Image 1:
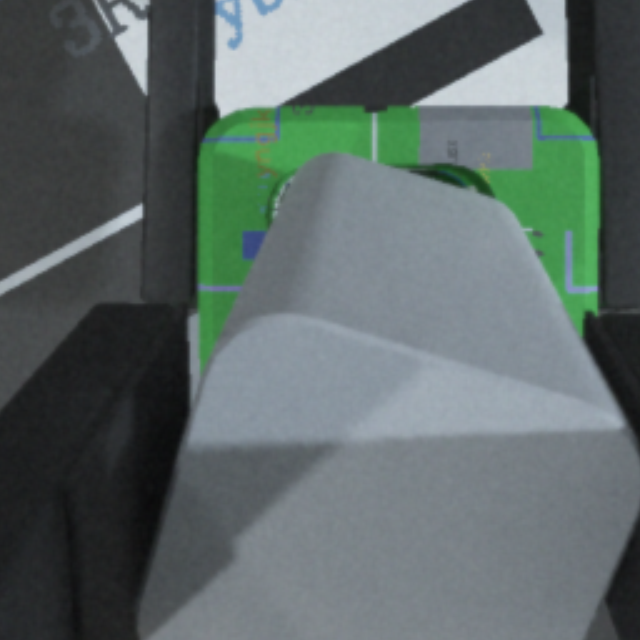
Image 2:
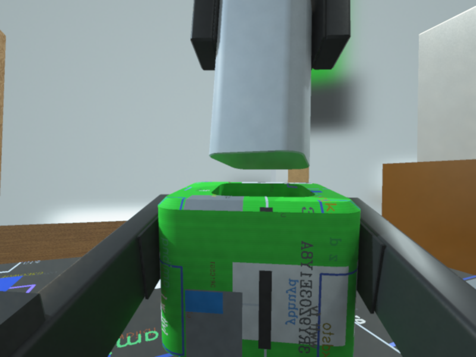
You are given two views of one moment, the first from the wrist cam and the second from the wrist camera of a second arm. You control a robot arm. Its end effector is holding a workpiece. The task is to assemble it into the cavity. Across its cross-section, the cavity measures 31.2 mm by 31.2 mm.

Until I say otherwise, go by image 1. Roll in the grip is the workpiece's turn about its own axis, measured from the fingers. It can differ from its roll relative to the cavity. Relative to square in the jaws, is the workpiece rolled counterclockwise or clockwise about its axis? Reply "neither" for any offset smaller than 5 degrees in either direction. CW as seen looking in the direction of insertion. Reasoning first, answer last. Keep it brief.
Across its tip, its midline runs from [270, 250] to [495, 320]
Square in the fingers, that would run from [266, 283] to [501, 287]
So it's rolled about 17° clockwise
=> clockwise
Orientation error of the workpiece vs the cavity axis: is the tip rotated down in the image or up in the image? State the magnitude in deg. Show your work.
Tip at [382, 285]
50 mm back along its center line: [380, 482]
If it were straight, that would be at [404, 341]
The difference has a component of 144.5 px down in the image
At about 13.2 px/mm, that's 144.5 / 13.2 = 10.9 mm
Its tail end leans asin(10.9 / 50) = 13° that way, so its tip points up in the image
=> up, 13 degrees
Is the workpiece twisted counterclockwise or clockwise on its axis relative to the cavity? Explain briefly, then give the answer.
Across its tip, its midline runs from [270, 250] to [495, 320]
Matched to the cavity, that would run from [266, 284] to [501, 286]
So it's rolled about 17° clockwise
=> clockwise
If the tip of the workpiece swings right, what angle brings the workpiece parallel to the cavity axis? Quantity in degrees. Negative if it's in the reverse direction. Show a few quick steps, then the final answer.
Tip at [382, 285]
50 mm back along its center line: [380, 482]
If it were straight, that would be at [404, 341]
The difference has a component of 23.5 px left
At about 13.27 px/mm, that's 23.5 / 13.27 = 1.8 mm
Its tail end leans asin(1.8 / 50) = 2° that way, so its tip points right
=> -2
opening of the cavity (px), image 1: [381, 280]
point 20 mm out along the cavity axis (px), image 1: [386, 294]
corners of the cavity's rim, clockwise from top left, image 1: [265, 164], [498, 163], [497, 397], [265, 394]
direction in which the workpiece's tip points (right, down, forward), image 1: [0.09, -0.24, 0.97]
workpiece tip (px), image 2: [261, 162]
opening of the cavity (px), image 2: [261, 188]
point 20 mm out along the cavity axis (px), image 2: [261, 129]
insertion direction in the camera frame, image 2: [0.00, 1.00, 0.09]
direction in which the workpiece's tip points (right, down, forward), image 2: [-0.06, 0.99, -0.13]
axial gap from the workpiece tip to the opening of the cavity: 8.9 mm
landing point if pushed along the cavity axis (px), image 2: [261, 188]
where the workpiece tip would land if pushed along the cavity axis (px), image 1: [380, 279]
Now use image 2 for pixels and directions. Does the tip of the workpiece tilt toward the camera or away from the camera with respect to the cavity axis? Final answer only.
toward
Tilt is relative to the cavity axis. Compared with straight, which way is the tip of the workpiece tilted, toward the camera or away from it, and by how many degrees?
Toward the camera, 13°
